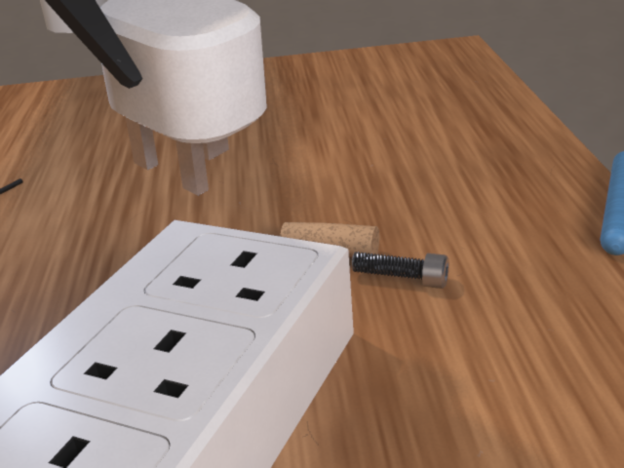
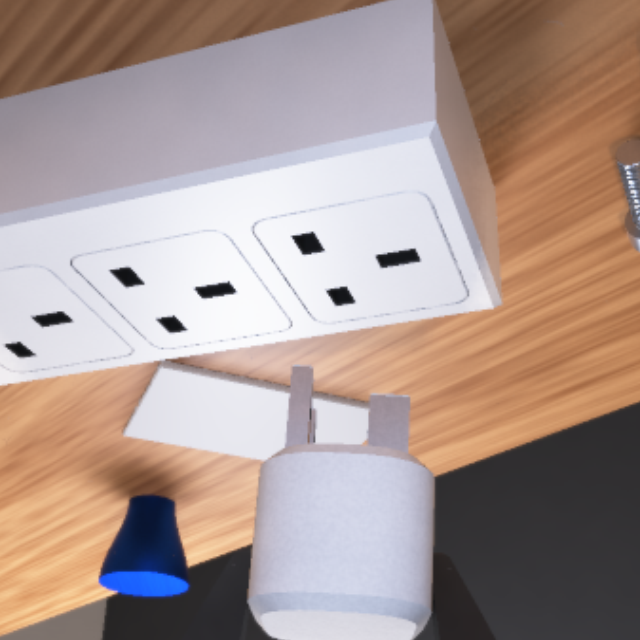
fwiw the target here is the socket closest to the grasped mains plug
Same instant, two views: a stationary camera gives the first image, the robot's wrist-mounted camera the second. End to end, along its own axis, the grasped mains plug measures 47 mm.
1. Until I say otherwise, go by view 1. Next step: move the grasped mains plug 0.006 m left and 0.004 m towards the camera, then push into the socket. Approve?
Not yet. That move goes the wrong way. Tilt the grasped mains plug's rear end 5° away from the camera, pivoting on its tip. Turn it 19° counterclockwise, as seen from its rear end. Shift the grasped mains plug 0.006 m right and 0.004 m towards the camera. Then guide it straight in.
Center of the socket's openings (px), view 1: (232, 271)
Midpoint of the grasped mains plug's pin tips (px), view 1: (195, 164)
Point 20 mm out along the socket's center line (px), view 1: (224, 215)
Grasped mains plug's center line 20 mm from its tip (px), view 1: (187, 101)
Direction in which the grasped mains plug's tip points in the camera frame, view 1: [0.04, 0.82, 0.57]
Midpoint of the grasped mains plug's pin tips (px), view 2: (352, 395)
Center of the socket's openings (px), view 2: (365, 264)
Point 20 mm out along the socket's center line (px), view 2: (364, 342)
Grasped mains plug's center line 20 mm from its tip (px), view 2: (346, 490)
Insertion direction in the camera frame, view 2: [0.02, -0.90, 0.45]
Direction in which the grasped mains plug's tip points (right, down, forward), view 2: [0.06, -0.93, 0.37]
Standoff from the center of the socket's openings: 0.036 m
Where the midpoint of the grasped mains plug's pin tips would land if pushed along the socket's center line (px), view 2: (354, 246)
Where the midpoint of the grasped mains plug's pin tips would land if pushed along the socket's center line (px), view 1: (212, 268)
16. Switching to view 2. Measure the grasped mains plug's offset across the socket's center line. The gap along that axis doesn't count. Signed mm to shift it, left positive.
-2 mm
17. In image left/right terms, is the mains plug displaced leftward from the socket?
Yes
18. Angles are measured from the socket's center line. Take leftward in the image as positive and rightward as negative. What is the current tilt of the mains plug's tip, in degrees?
-2°
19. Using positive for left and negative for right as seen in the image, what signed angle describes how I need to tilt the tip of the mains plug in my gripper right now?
2°
